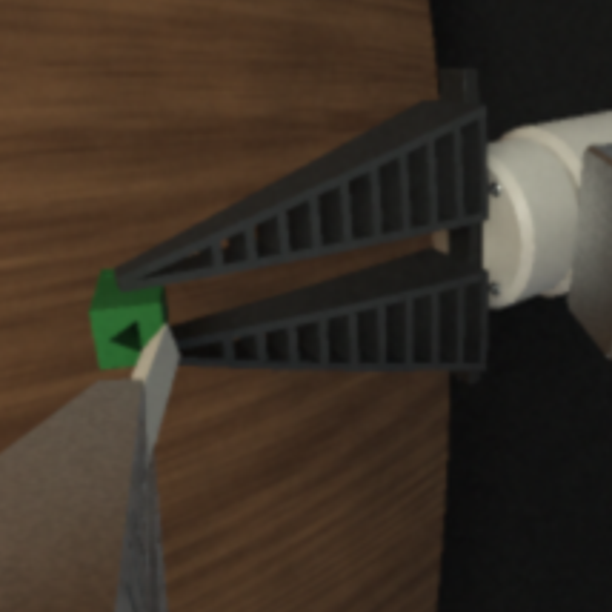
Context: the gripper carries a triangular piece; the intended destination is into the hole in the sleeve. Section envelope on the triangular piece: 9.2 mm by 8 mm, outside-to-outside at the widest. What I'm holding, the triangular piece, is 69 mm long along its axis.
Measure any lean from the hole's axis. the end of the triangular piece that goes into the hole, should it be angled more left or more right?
left
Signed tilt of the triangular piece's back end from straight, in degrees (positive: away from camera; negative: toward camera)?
-4°
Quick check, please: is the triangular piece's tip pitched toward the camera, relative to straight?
No
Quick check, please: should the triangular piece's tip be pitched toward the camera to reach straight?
Yes
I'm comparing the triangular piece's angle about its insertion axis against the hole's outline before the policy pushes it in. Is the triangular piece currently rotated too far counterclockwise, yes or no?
Yes.
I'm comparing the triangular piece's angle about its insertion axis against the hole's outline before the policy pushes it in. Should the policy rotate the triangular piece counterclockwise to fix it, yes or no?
No.
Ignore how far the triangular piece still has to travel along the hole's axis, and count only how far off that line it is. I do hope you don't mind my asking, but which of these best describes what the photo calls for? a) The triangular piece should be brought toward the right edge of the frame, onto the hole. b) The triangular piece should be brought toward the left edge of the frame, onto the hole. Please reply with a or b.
b
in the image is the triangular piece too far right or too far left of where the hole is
too far right
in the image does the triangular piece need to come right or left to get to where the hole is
left
